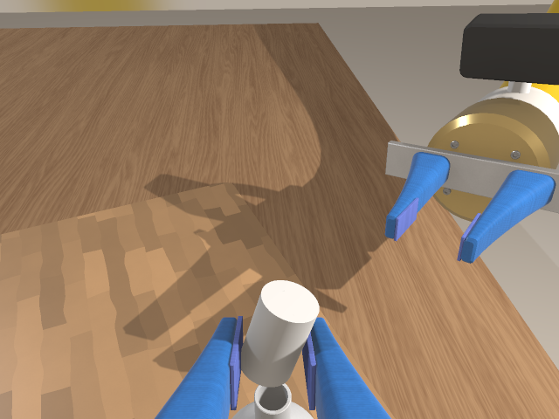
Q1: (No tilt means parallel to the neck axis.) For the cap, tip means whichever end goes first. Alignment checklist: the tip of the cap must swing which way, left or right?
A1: right

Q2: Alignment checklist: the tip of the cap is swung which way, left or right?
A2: left

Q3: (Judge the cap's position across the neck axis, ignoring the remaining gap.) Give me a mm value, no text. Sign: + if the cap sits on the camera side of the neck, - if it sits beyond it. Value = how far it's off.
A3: -1

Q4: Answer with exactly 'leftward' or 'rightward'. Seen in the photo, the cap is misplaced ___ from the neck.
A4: leftward

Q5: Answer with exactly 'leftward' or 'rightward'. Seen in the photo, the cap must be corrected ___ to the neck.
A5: rightward

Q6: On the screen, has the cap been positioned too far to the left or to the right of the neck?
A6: It has been positioned too far to the left.

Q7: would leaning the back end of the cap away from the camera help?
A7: no

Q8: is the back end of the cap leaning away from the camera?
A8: yes
